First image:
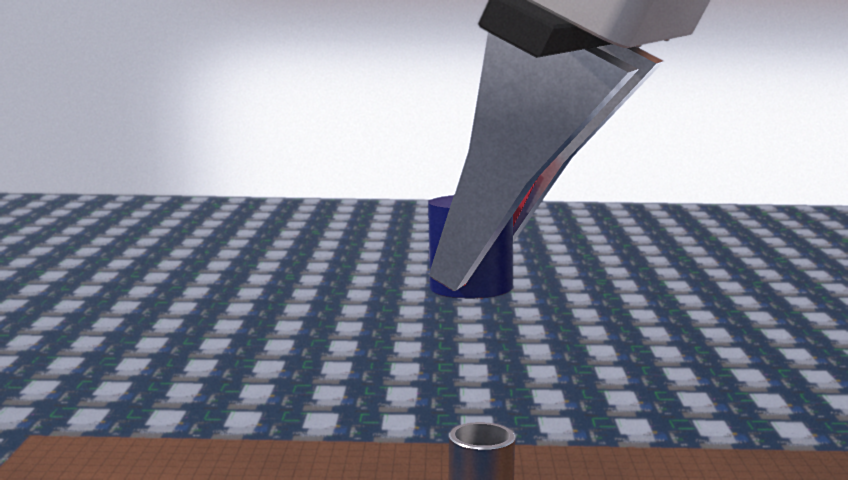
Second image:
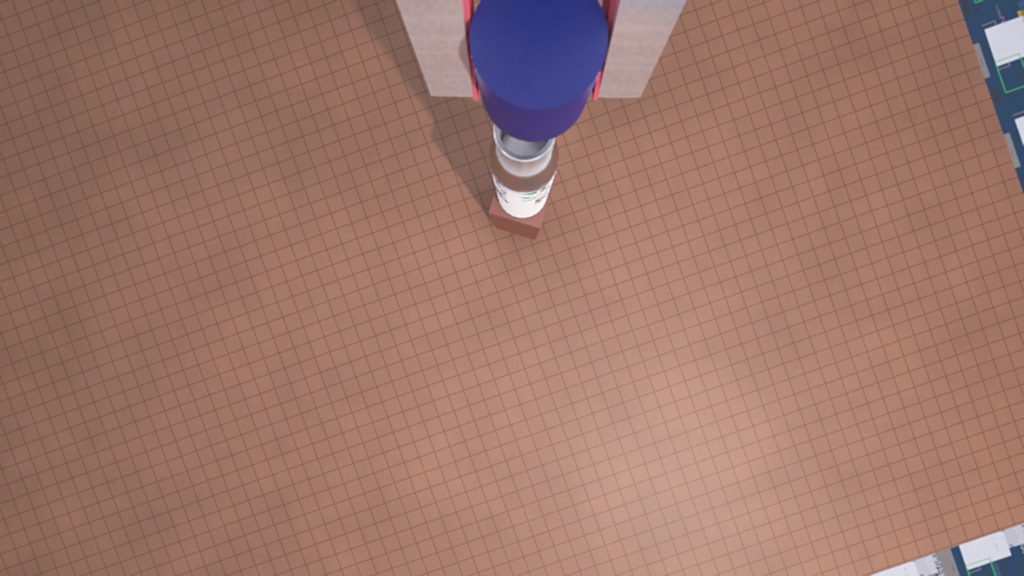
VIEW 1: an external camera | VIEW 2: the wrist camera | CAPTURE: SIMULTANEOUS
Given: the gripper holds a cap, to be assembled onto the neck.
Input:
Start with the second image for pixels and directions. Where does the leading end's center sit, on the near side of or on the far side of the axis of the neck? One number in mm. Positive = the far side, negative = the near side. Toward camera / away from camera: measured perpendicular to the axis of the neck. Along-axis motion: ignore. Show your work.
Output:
The second image: leading end at [534, 87], neck at [525, 129]
The first image: leading end at [471, 288], neck at [482, 434]
Let g be the gap along the axis, d the offset away from the second image's camera, and s the offset to the right in the second image
s ≈ 1.4 mm
In the second image it looks 7.2 mm out along the axis: 0.28 g + 0.96 d - 0.02 s = 7.2
In the first image it looks 33.4 mm out along the axis: 0.92 g - 0.14 d - 0.37 s = 33.4
Solving: g = 36.4 mm, d = -3.1 mm
Answer: -3.1
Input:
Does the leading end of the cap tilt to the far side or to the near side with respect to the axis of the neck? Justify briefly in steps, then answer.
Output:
Leading end at [534, 87]
20 mm back along its center line: [538, 40]
If it were straight, that would be at [538, 35]
The difference has a component of 5.4 px to the near side
At about 7.14 px/mm, that's 5.4 / 7.14 = 0.8 mm
Its top leans asin(0.8 / 20) = 2° that way, so its leading end points to the far side
Answer: far side
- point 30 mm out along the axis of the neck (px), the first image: [485, 315]
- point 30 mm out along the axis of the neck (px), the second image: [526, 84]
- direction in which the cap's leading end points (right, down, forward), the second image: [0.01, -0.06, 1.00]
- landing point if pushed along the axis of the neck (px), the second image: [530, 141]
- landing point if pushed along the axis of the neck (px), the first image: [468, 434]
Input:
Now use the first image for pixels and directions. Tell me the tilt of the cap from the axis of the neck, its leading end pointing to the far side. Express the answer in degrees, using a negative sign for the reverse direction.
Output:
-1
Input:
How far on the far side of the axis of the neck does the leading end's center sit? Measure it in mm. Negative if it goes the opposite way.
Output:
-0.3
